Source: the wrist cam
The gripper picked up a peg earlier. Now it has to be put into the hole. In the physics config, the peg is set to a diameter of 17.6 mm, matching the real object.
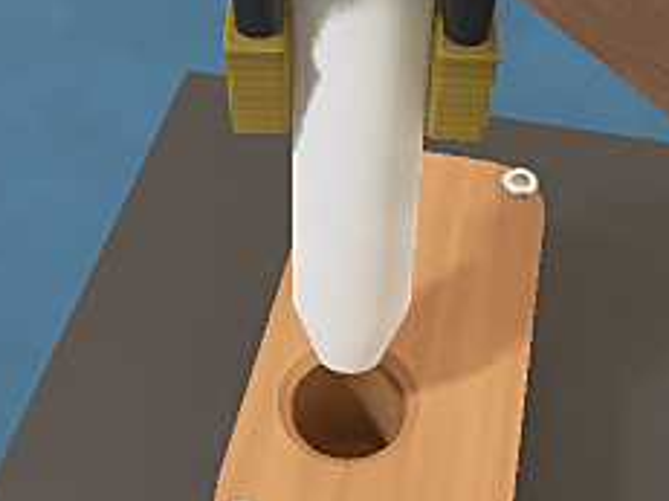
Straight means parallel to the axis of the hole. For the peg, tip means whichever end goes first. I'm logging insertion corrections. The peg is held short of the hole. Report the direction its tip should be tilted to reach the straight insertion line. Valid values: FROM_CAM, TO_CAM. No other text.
FROM_CAM
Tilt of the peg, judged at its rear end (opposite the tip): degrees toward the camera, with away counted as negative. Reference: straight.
-18°
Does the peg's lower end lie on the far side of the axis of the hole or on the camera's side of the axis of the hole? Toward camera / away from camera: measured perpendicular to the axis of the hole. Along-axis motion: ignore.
Far side
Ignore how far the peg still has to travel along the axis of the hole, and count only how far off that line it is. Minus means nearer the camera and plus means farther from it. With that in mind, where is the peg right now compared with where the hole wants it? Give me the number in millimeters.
+2.9 mm
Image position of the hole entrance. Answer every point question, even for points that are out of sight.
(348, 400)
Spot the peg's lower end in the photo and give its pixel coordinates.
(349, 351)
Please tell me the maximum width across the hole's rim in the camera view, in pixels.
117
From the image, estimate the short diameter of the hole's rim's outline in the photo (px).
103
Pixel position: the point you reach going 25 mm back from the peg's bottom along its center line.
(354, 214)
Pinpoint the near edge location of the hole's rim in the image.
(348, 453)
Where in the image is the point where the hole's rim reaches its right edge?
(407, 400)
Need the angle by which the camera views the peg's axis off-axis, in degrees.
51
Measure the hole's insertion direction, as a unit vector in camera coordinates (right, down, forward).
[-0.02, 0.62, 0.78]
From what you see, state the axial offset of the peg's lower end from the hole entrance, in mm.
10.0
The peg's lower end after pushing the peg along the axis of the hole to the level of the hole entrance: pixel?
(349, 384)
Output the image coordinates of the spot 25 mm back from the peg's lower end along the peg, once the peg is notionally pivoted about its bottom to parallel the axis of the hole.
(350, 252)
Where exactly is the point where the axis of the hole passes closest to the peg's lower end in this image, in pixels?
(349, 367)
